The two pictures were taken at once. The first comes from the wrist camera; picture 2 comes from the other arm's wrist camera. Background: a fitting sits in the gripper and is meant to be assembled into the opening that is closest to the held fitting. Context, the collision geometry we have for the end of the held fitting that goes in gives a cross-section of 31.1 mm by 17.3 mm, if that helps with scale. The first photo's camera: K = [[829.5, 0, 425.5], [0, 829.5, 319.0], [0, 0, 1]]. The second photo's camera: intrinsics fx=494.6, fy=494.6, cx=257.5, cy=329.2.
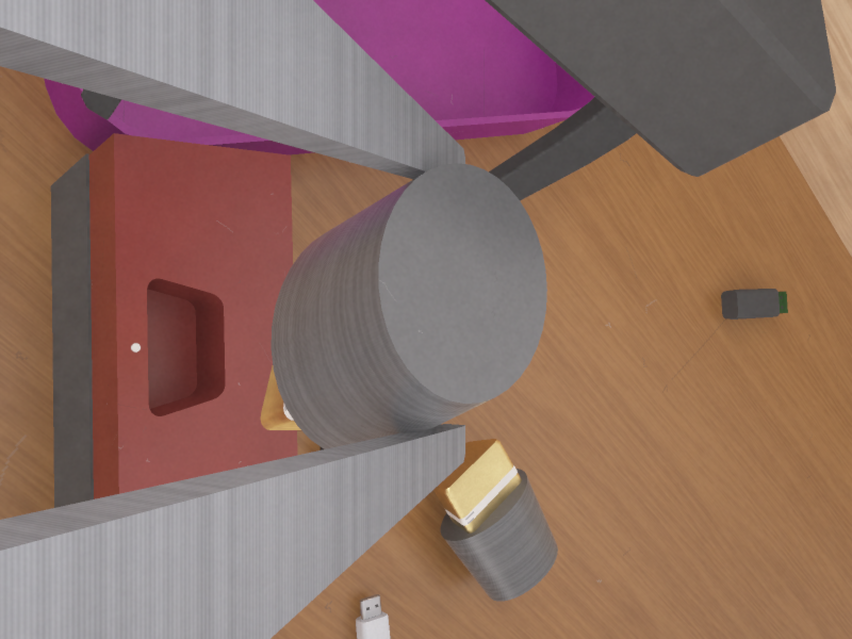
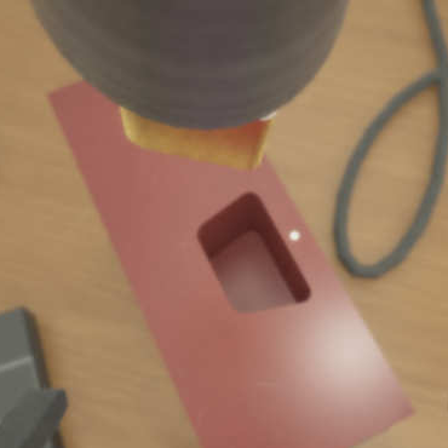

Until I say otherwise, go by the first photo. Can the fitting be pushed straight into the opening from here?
No. Tilt the fitting's back end 11.8° down in the image and 3.6° farther from the camera, pivoting on its tip. Roll it 19.5° counterclockwise, as seen from its back end. Move the fitting 4.4 mm up in the image and 6.0 mm closer to the camera. Then guide it straight in.
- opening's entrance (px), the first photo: [187, 346]
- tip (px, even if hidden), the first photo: [316, 360]
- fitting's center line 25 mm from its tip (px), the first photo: [375, 328]
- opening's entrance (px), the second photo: [249, 256]
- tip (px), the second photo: [187, 67]
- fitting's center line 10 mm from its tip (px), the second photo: [187, 9]
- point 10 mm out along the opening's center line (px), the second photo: [248, 236]
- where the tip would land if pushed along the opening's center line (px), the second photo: [218, 251]
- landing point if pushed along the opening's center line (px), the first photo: [211, 363]
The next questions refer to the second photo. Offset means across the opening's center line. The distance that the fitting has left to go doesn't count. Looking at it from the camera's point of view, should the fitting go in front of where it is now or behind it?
front
